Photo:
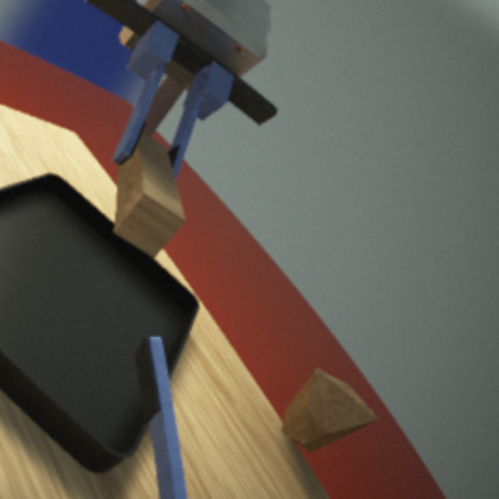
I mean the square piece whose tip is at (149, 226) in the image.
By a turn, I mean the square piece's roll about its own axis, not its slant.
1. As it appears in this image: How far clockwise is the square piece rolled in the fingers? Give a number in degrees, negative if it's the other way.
-1.4
